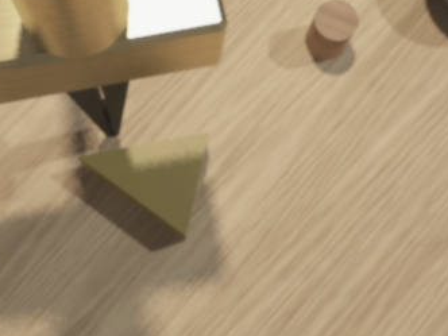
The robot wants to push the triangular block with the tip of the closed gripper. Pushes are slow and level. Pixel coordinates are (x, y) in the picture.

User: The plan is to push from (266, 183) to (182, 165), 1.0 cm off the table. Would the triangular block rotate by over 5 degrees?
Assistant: Yes
